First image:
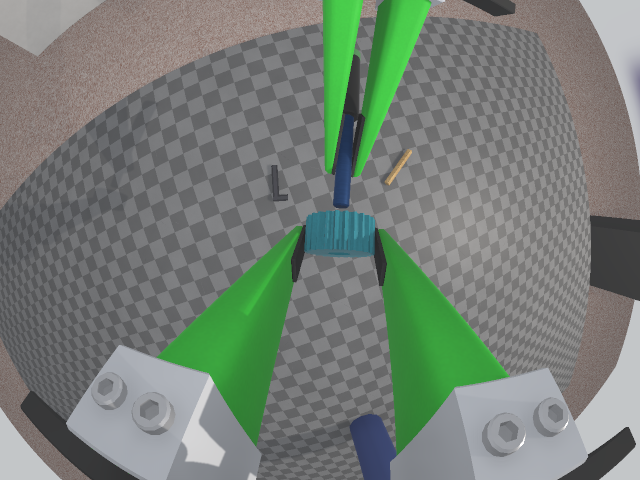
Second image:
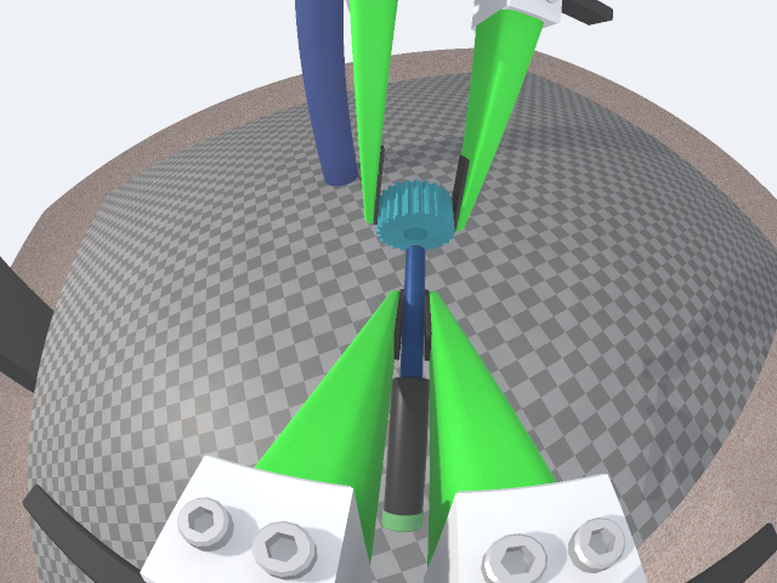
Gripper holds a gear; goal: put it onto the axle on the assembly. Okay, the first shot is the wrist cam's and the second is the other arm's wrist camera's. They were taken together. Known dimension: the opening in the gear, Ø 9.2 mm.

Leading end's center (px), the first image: (340, 219)
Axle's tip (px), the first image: (340, 206)
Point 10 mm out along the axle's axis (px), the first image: (339, 230)
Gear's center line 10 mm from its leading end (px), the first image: (339, 243)
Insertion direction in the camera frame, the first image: [0.09, -0.99, 0.15]
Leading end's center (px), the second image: (415, 234)
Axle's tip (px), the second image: (415, 249)
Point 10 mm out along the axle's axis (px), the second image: (416, 225)
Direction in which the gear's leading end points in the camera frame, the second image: [-0.03, 0.93, -0.36]
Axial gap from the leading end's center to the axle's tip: 5.6 mm
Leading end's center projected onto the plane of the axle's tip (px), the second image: (415, 248)
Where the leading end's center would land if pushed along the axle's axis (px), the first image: (341, 206)
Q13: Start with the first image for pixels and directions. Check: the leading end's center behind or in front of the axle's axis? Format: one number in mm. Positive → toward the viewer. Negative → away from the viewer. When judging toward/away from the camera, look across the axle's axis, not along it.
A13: 0.8
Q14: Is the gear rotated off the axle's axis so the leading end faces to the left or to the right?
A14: Left
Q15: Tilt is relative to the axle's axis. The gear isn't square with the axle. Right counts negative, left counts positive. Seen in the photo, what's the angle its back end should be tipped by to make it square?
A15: 2°
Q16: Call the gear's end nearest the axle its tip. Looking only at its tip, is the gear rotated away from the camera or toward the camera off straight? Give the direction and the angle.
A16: Away from the camera, 3°
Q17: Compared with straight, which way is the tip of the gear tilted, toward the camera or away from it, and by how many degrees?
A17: Away from the camera, 3°
